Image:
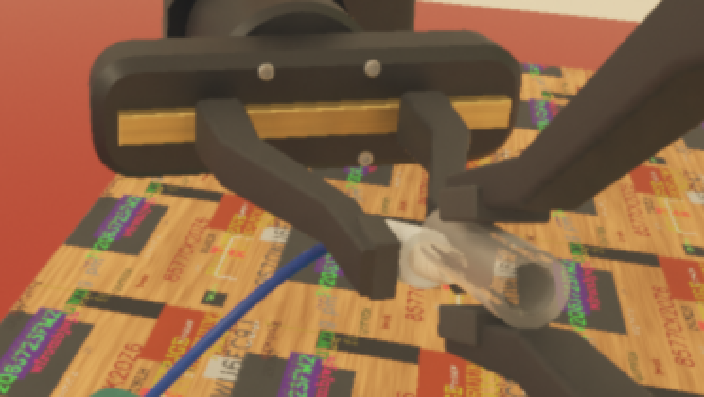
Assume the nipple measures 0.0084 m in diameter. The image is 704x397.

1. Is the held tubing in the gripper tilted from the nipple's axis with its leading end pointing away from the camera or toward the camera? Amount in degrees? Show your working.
Leading end at x=450, y=237
30 mm back along its center line: x=504, y=273
If it were straight, that would be at x=519, y=253
The difference has a component of 8.1 px toward the camera
At about 5.32 px/mm, that's 8.1 / 5.32 = 1.5 mm
Its rear end leans asin(1.5 / 30) = 3° that way, so its leading end points away from the camera
=> 3° away

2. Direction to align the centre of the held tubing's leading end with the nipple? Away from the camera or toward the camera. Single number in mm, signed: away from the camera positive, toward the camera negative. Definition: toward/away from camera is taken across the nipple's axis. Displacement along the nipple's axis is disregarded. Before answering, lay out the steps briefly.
Leading end at x=450, y=237, nipple at x=452, y=267
Gap along the axis ≈ 1.0 mm
Pushed straight on, it lands at x=448, y=237
Its miss has a component of 11.3 px toward the camera
Scale that way ≈ 4.54 px/mm
Offset = 11.3 / 4.54 = 2.5 mm
=> +2.5

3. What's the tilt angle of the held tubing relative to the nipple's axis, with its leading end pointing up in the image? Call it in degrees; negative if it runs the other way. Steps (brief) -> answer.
Leading end at x=450, y=237
30 mm back along its center line: x=504, y=273
If it were straight, that would be at x=519, y=253
The difference has a component of 22.8 px down in the image
At about 5.69 px/mm, that's 22.8 / 5.69 = 4.0 mm
Its rear end leans asin(4.0 / 30) = 8° that way, so its leading end points up in the image
=> +8
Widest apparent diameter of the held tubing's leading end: 65 px
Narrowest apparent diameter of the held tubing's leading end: 62 px
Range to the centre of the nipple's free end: 20.2 cm
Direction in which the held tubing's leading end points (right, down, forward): [-0.08, -0.13, 0.99]
